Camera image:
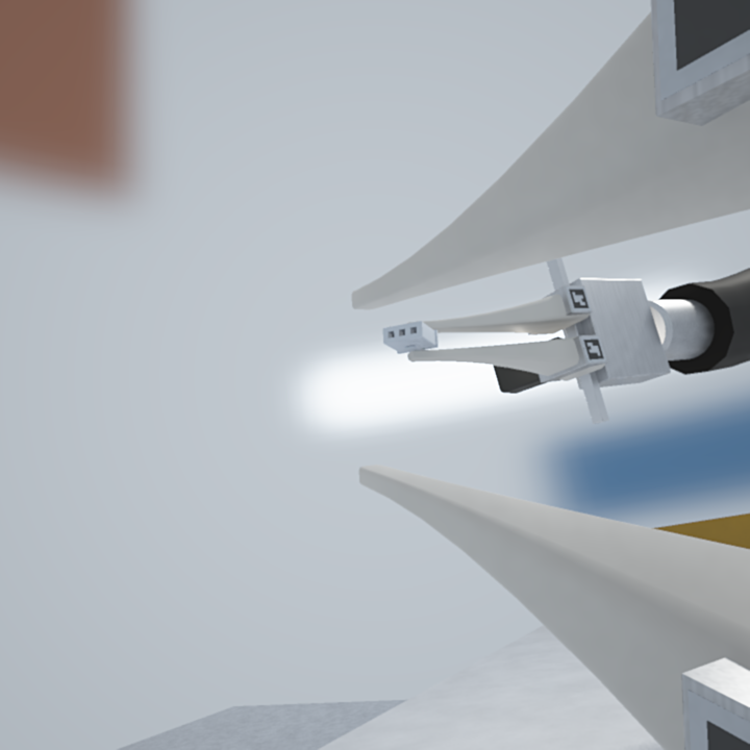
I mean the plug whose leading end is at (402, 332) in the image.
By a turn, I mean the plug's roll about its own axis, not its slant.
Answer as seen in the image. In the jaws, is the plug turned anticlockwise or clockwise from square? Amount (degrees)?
clockwise, 8°

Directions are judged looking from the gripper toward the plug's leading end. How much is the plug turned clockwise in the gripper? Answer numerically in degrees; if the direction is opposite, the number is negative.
-8
